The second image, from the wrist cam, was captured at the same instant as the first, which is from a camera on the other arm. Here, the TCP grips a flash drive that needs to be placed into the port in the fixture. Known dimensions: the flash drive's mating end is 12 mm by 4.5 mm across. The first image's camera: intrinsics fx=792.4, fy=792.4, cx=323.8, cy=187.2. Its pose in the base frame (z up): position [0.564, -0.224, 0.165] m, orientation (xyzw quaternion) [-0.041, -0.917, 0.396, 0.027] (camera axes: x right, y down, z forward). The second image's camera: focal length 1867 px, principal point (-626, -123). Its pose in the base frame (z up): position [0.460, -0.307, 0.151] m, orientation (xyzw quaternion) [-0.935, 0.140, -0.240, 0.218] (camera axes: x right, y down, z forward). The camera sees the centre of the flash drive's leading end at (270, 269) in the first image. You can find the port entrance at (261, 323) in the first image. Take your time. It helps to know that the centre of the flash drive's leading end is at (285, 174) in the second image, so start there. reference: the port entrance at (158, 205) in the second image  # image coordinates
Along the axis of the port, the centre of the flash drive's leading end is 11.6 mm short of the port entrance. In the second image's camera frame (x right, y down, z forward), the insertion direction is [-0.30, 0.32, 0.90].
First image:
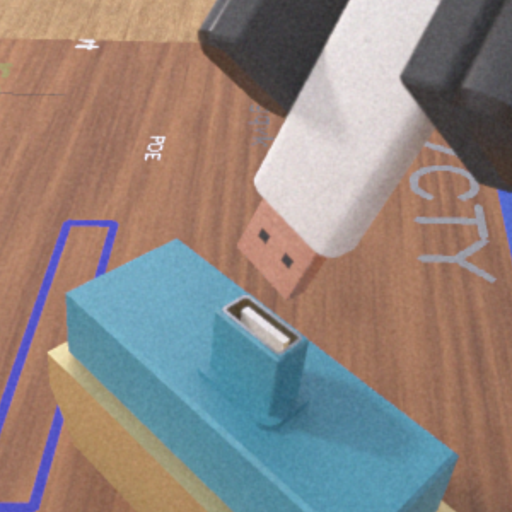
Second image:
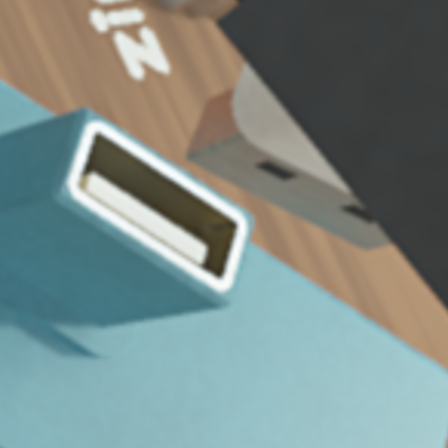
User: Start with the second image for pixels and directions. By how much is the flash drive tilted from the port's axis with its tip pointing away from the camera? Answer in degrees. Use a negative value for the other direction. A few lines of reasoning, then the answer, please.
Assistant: If it were straight, the flash drive would be seen about 45° from end-on
It's seen about 28° from end-on
Its tail end leans 45 - 28 = 17° toward the camera, so its tip points away from the camera
Answer: +17
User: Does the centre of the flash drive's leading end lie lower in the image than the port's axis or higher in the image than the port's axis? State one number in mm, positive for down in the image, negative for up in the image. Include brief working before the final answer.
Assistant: Tip at (285, 174), port at (158, 205)
Gap along the axis ≈ 11.6 mm
Pushed straight in, it lands at (158, 205)
Its miss has a component of 0.0 px down in the image
Scale that way ≈ 15.45 px/mm
Offset = 0.0 / 15.45 = 0.0 mm
Answer: 0.0
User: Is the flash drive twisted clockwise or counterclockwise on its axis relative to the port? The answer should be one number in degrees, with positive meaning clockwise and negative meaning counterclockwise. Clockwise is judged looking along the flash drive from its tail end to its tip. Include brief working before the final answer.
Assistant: Across its tip, its midline runs from (194, 128) to (378, 221)
Matched to the port, that would run from (194, 128) to (378, 221)
So it's rolled about 0°
Answer: 0
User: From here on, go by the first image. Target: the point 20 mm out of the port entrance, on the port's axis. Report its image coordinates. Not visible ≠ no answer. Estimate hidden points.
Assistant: (276, 226)
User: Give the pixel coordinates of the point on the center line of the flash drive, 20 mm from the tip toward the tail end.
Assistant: (327, 174)
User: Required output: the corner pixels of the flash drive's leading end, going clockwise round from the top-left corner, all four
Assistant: (235, 246), (255, 238), (305, 292), (286, 302)
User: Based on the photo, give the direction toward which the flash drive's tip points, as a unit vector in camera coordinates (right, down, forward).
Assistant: [-0.44, 0.72, 0.55]
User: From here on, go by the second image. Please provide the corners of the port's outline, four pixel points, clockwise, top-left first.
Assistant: (94, 127), (240, 222), (222, 284), (74, 188)
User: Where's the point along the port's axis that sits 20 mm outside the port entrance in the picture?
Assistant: (393, 148)
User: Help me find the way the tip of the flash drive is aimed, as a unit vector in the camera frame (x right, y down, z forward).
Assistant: [-0.01, 0.32, 0.95]
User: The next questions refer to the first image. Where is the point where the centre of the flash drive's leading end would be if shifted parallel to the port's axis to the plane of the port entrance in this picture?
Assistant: (261, 323)
